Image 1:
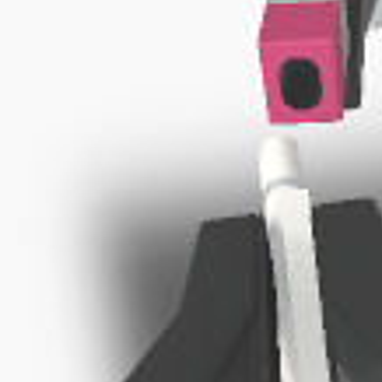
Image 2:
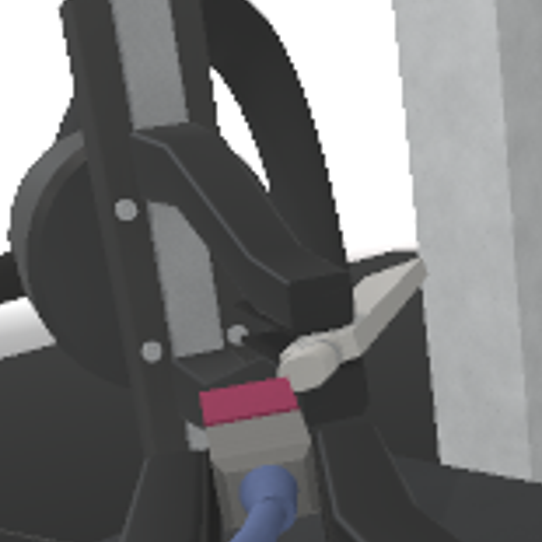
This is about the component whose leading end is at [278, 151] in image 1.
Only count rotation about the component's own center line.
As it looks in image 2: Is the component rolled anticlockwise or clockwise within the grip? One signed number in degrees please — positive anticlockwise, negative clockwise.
14
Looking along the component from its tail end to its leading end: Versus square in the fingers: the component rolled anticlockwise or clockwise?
clockwise
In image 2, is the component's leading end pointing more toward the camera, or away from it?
toward
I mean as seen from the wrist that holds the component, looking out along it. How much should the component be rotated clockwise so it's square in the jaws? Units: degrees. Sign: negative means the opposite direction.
-14
